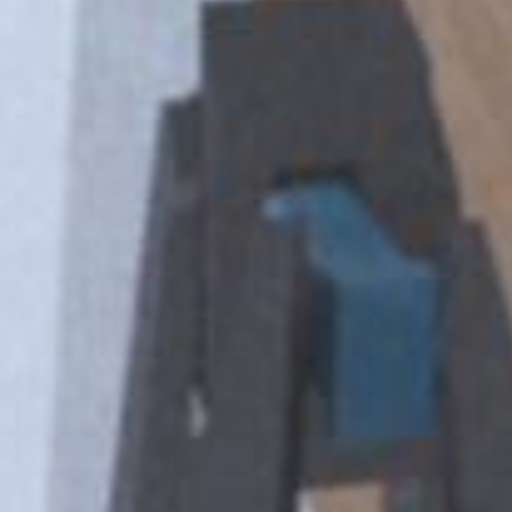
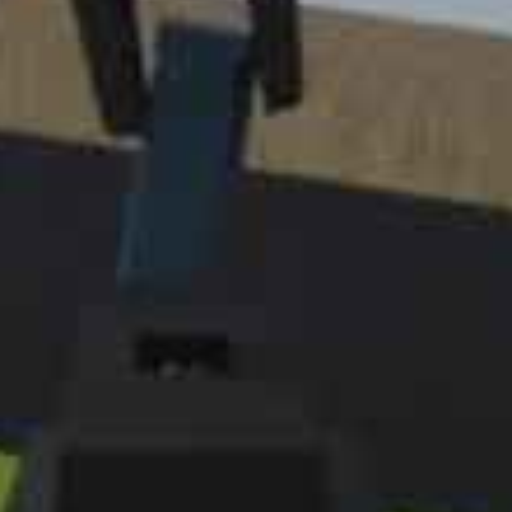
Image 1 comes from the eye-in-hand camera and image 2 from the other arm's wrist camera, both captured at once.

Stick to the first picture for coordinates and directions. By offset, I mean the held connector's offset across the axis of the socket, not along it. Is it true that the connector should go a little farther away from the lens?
Yes
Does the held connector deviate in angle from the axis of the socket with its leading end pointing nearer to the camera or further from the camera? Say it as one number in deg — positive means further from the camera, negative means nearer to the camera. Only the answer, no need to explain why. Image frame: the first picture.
2
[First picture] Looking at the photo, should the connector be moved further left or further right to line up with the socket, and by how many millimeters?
Further right, 1.2 mm
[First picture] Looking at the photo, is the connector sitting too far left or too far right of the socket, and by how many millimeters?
Too far left, 1.2 mm
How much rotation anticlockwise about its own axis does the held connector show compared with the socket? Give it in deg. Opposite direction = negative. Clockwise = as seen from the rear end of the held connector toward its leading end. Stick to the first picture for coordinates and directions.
-2
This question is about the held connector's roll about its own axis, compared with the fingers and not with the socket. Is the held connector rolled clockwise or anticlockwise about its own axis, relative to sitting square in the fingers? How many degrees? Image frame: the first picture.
1 deg clockwise
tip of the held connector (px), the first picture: [305, 245]
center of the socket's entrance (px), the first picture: [316, 225]
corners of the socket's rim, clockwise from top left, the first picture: [270, 168], [361, 161], [361, 281], [270, 289]
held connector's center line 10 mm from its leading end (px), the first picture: [346, 303]
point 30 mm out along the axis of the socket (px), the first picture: [376, 460]
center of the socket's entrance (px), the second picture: [182, 352]
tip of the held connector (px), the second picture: [162, 279]
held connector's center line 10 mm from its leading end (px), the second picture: [185, 140]
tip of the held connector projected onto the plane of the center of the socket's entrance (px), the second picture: [162, 348]
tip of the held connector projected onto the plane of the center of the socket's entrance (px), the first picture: [297, 214]
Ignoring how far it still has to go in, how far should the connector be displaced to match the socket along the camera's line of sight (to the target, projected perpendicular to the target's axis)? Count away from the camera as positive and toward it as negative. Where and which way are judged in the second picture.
-1.0 mm
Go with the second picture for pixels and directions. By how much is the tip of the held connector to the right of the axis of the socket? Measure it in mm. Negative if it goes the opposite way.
-1.5
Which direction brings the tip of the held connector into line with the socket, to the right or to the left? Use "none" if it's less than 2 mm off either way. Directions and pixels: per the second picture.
none
